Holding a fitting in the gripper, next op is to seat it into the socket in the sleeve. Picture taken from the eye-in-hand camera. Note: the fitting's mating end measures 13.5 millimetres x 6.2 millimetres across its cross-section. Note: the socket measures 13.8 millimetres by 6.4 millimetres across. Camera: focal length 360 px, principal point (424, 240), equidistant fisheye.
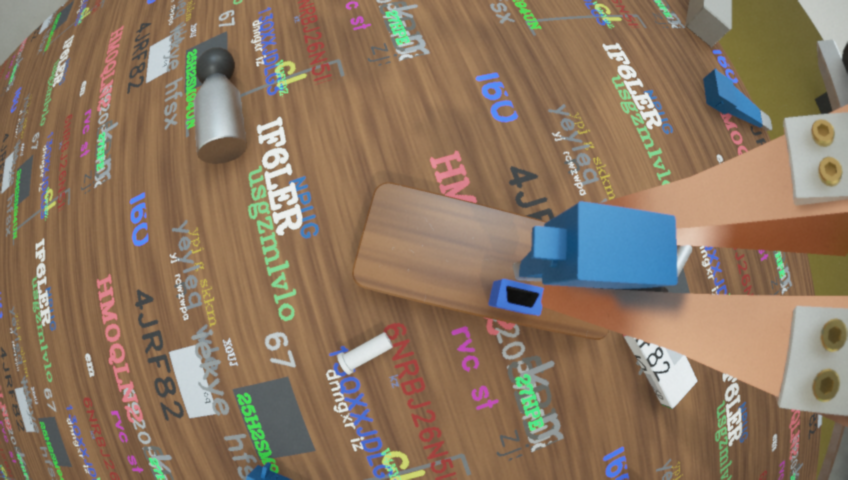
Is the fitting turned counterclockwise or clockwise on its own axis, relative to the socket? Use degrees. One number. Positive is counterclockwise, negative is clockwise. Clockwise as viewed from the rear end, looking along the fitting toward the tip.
8.8

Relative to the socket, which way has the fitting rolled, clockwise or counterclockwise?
Counterclockwise

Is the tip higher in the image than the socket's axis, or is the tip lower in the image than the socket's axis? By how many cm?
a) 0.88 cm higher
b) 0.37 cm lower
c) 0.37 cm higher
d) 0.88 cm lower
a

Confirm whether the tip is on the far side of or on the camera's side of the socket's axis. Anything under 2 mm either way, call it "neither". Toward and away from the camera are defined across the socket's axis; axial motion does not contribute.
Far side

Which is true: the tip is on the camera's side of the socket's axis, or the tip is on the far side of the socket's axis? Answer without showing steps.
Far side
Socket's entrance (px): (521, 297)
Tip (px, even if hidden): (526, 273)
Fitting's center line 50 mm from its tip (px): (584, 258)
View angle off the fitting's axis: 18.0°
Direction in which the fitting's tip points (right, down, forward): [-0.02, 0.16, 0.99]
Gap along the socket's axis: 0.02 cm
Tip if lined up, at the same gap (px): (521, 297)
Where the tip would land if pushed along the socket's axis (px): (526, 273)
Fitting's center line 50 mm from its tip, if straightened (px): (584, 258)
